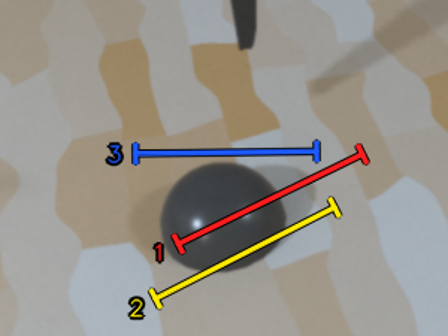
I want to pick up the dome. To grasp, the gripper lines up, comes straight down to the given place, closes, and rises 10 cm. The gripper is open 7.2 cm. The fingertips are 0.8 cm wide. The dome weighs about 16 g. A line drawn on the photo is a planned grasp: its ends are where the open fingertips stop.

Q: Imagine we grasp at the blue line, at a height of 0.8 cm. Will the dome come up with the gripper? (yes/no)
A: no
